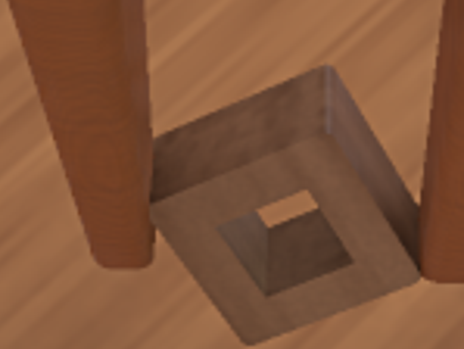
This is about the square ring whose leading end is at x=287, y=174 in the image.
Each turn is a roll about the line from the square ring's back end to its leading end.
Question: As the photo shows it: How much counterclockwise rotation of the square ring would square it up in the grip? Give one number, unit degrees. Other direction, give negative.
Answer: -30
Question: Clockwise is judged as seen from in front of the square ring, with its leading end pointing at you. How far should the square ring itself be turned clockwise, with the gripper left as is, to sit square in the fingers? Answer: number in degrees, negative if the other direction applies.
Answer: -30
